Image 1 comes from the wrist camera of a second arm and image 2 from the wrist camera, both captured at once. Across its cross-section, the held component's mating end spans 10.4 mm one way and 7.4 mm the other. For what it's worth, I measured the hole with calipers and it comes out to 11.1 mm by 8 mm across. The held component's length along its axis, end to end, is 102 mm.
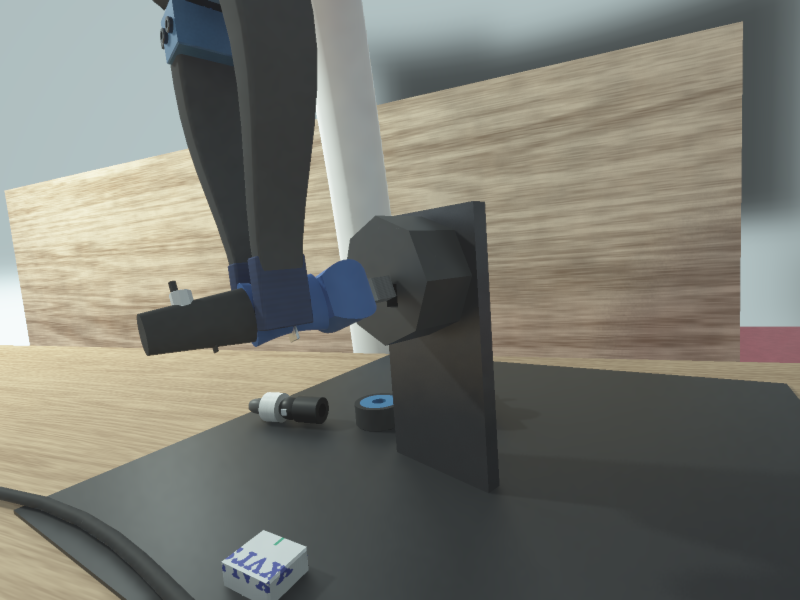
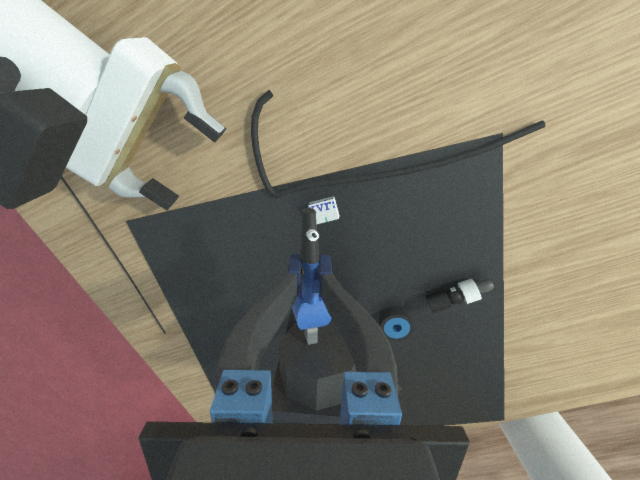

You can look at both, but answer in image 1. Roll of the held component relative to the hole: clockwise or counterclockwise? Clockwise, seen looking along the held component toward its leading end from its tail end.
counterclockwise
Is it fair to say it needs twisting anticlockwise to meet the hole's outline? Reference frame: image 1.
No
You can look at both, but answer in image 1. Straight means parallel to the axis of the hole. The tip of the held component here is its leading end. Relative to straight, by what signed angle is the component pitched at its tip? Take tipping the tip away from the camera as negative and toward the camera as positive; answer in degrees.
-1.9°
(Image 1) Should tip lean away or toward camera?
toward
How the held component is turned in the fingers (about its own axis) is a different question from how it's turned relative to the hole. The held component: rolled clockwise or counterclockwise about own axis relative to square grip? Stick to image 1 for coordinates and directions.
counterclockwise
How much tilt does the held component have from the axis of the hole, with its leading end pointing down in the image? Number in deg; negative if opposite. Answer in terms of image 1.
-2.4
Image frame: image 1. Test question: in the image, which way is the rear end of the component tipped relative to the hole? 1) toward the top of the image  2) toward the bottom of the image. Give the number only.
2
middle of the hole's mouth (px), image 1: (391, 295)
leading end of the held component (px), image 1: (388, 288)
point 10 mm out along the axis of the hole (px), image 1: (375, 298)
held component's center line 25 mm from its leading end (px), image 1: (345, 296)
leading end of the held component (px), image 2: (310, 339)
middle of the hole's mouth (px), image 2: (311, 337)
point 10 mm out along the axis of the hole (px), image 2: (311, 327)
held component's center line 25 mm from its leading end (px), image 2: (310, 312)
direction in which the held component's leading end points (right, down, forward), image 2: [0.01, 0.93, 0.37]
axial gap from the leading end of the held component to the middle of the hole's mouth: 1.5 mm
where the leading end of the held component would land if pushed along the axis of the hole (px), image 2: (310, 341)
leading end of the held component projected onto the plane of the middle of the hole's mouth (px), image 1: (390, 287)
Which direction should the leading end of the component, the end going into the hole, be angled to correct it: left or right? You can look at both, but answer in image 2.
left
